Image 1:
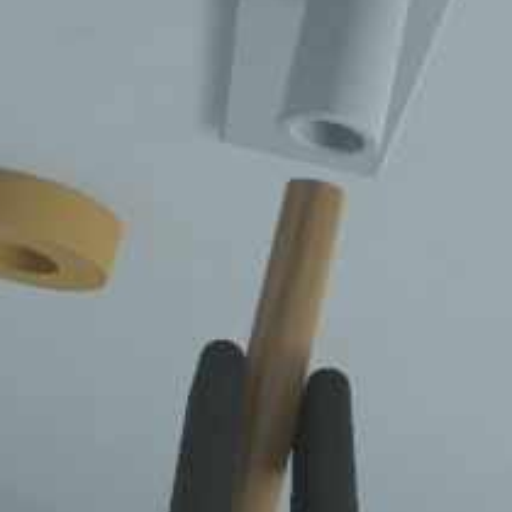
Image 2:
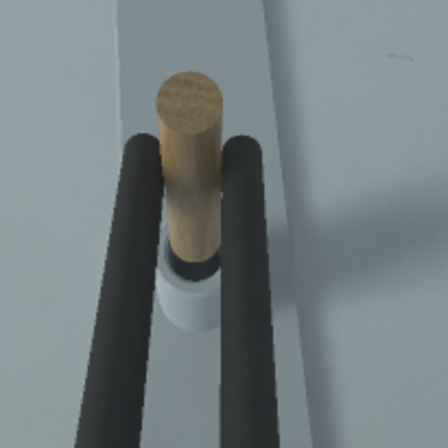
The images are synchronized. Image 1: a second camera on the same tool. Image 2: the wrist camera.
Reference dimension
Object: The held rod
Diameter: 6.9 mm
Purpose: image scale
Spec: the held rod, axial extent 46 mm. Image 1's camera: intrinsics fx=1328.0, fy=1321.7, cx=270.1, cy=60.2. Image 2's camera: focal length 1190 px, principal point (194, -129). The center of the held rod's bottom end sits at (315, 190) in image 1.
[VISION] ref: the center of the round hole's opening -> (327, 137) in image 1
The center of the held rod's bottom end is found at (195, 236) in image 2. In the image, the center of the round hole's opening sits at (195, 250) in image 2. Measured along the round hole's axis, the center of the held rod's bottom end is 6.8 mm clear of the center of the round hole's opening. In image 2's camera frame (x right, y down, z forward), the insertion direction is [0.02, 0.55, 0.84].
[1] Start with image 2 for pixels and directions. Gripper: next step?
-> It's lined up and straight, so slide it straight in.
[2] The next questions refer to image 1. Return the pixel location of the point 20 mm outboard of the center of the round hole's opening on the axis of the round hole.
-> (291, 301)
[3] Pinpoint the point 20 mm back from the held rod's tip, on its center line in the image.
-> (277, 361)
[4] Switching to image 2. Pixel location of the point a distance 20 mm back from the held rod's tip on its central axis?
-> (193, 187)
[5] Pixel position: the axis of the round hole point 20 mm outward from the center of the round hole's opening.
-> (193, 206)
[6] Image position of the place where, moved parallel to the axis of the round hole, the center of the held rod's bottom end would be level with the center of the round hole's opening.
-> (195, 250)
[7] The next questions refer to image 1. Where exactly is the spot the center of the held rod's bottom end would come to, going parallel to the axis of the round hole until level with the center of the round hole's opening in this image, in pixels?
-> (327, 137)
